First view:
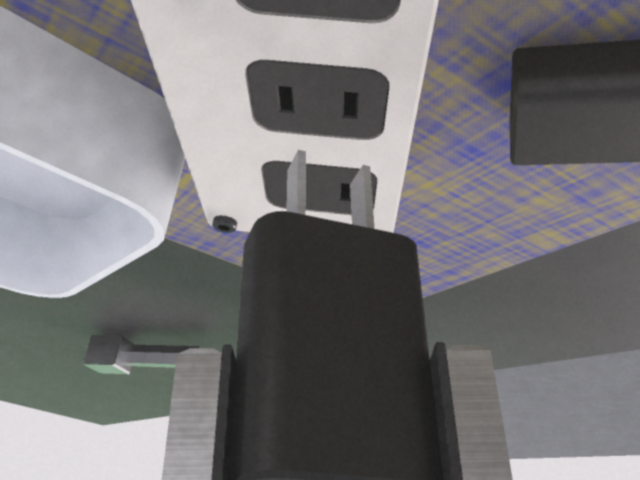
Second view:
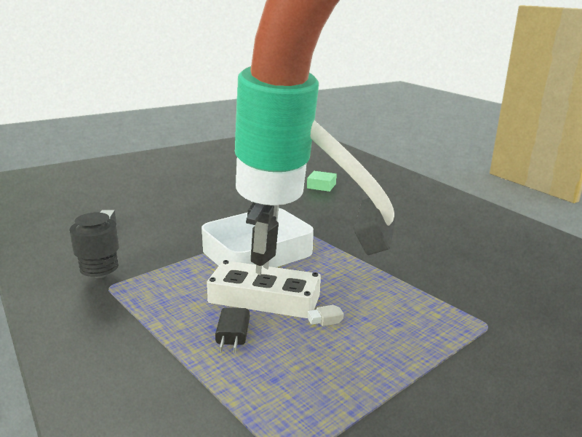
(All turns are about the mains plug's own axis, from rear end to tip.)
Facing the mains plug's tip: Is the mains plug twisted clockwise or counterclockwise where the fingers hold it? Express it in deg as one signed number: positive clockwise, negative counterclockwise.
-20
